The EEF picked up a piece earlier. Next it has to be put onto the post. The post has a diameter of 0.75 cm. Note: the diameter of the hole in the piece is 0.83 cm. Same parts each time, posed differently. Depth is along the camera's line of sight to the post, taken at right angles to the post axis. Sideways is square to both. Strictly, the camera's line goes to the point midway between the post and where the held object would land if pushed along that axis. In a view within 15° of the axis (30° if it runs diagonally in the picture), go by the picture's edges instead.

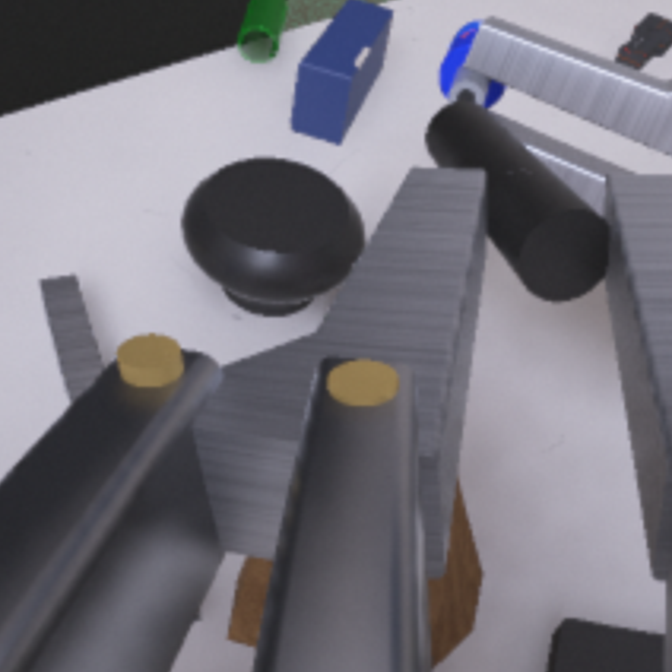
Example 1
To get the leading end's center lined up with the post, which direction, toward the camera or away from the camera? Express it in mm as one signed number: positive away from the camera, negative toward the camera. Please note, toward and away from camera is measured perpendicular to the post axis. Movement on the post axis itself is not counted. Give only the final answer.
1.9

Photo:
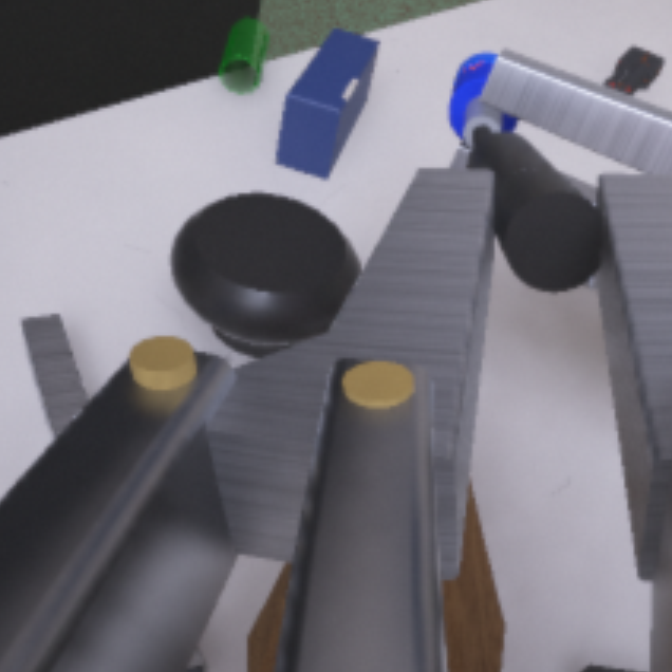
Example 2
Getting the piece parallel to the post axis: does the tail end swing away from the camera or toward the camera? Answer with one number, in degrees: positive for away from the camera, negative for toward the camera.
7

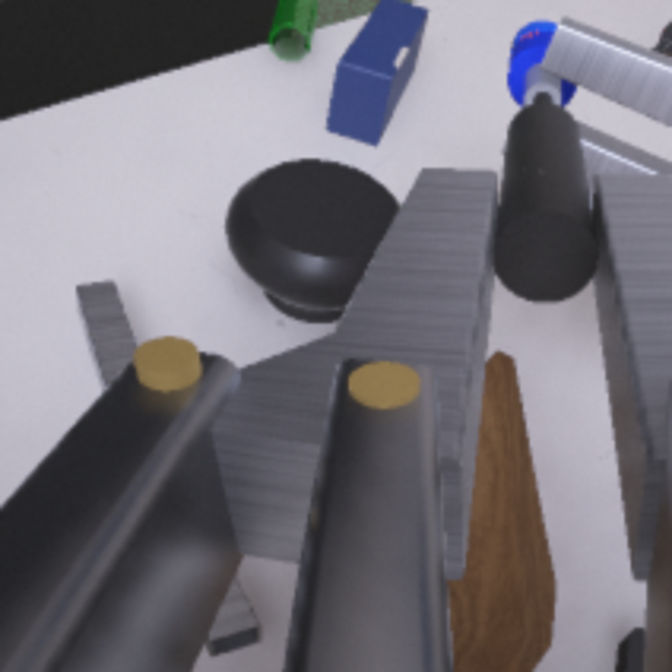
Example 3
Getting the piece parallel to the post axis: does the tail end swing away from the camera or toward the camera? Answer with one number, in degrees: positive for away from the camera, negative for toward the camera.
0
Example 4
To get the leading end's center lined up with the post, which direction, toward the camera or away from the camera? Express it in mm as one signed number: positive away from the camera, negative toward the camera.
0.0

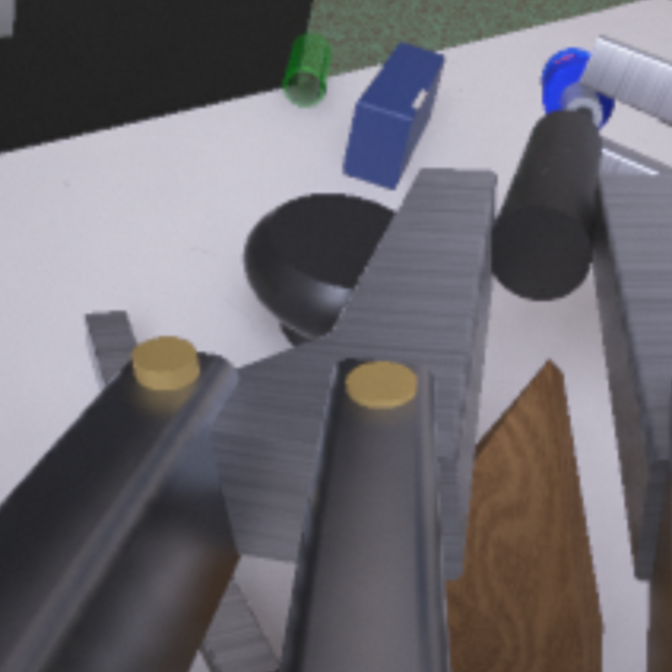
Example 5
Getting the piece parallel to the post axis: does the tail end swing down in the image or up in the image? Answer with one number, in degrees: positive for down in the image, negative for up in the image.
-3
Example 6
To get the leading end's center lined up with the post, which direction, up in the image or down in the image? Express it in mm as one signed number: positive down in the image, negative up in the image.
-1.0

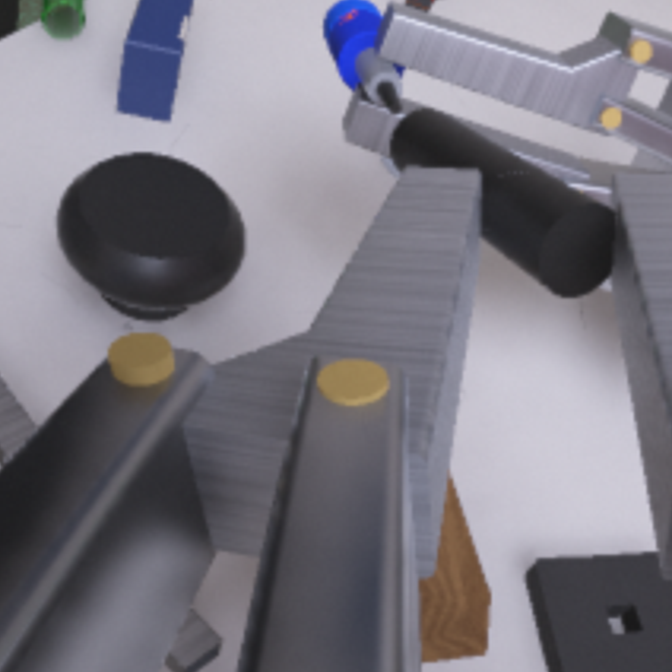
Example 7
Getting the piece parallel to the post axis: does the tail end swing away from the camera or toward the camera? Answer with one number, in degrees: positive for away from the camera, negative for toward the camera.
0
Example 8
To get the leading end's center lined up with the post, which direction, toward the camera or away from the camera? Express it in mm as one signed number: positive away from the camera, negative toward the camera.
2.3

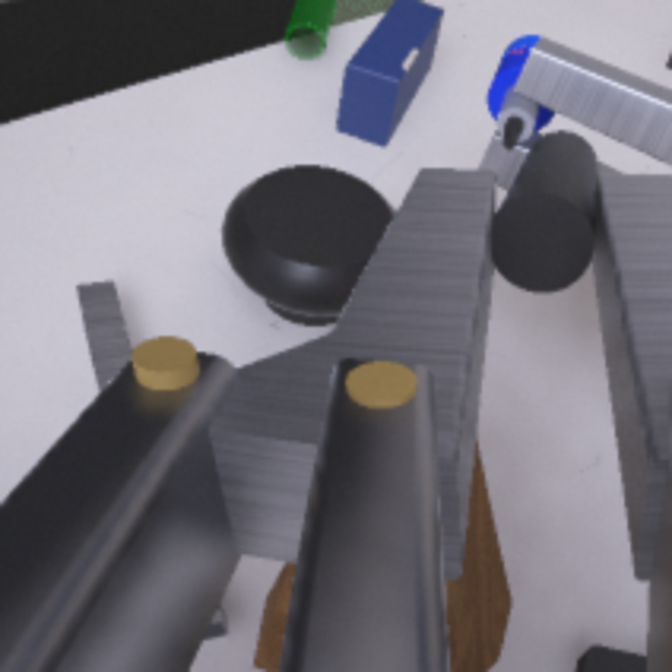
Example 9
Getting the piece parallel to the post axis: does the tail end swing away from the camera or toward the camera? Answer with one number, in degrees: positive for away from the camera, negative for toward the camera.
10

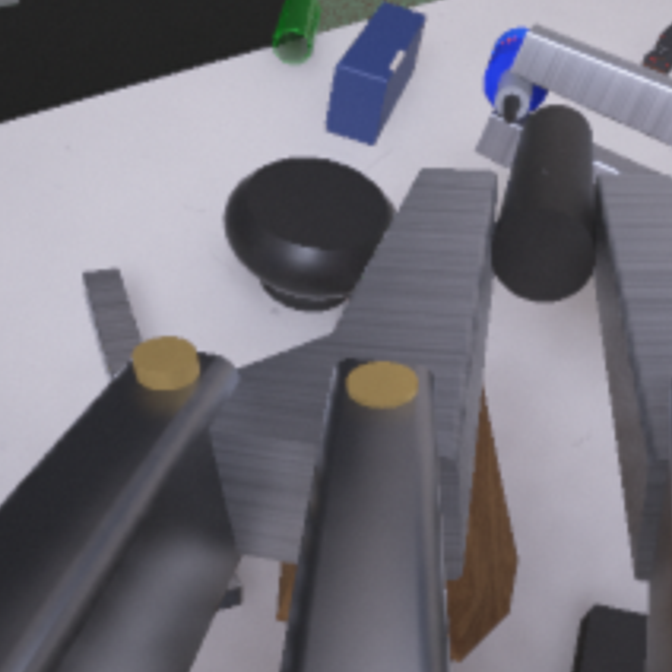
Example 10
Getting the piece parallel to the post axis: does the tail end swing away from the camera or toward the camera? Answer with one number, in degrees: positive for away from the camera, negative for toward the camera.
0
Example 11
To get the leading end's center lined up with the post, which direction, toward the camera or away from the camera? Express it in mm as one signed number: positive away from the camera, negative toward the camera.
3.8
